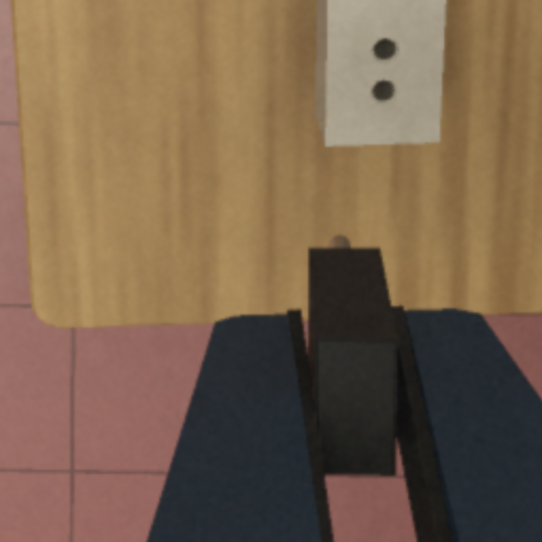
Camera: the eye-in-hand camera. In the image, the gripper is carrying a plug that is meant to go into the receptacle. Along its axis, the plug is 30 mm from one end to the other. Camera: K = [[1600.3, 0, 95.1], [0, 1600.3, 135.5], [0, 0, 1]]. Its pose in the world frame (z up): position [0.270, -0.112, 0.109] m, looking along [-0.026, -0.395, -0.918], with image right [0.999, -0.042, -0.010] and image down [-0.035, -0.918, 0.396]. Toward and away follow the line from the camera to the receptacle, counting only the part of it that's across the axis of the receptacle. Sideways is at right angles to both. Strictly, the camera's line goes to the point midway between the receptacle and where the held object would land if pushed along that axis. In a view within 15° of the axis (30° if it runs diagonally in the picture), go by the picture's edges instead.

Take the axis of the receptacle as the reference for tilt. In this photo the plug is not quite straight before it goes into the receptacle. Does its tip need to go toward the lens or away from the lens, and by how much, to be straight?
Toward the lens, 9°

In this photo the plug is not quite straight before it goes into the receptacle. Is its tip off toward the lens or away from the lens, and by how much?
Away from the lens, 9°
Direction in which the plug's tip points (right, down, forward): [0.10, -0.27, 0.96]
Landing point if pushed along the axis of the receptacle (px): (294, 106)

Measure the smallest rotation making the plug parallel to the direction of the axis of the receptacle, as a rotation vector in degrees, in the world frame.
[8, 5, 0]

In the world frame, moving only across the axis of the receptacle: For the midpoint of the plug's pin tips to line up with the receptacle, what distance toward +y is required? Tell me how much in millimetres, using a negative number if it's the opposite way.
+4.0

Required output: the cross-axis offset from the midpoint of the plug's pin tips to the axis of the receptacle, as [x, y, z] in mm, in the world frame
[10.2, 4.0, 0.0]

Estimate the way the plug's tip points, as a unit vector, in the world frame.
[0.09, -0.14, -0.99]

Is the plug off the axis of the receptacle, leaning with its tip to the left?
No

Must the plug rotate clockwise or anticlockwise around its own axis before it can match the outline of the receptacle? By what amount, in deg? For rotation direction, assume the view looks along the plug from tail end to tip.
0 degrees

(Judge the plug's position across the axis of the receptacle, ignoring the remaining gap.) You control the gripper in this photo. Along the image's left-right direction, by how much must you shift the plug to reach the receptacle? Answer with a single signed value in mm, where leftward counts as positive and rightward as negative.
-11.0 mm
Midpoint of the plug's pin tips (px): (339, 271)
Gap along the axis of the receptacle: 40.1 mm

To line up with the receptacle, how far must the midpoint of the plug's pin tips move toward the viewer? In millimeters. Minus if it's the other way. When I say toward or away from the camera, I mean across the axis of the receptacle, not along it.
+0.5
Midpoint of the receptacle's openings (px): (384, 71)
